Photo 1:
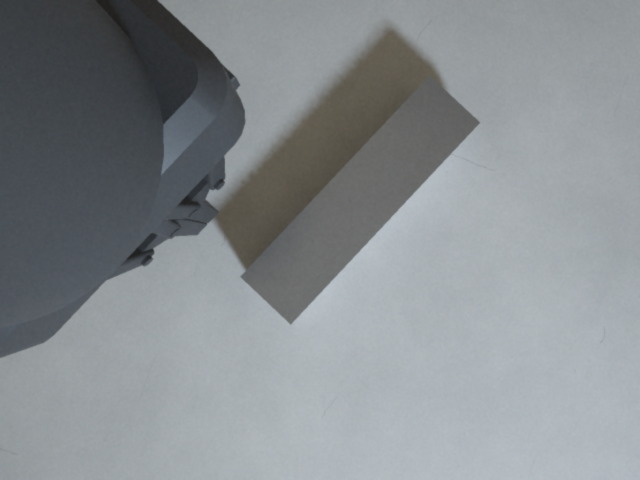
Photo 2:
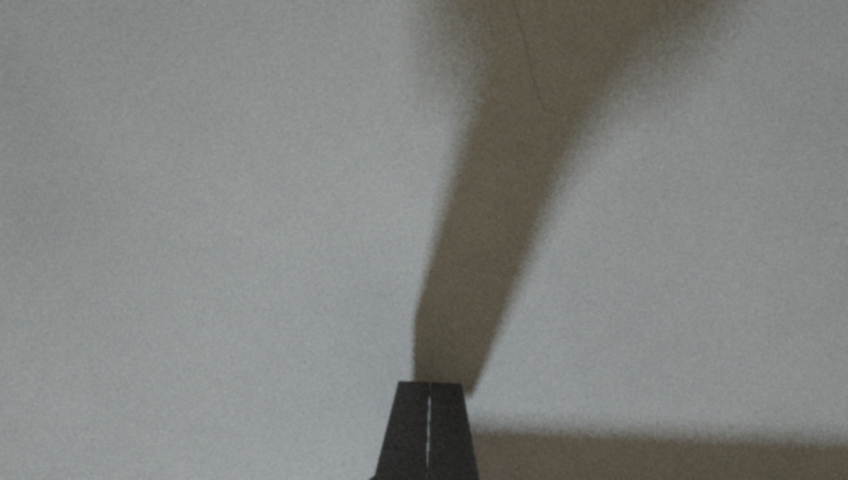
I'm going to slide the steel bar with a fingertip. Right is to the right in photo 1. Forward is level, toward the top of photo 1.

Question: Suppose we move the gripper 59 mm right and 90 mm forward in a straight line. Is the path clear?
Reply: Yes.
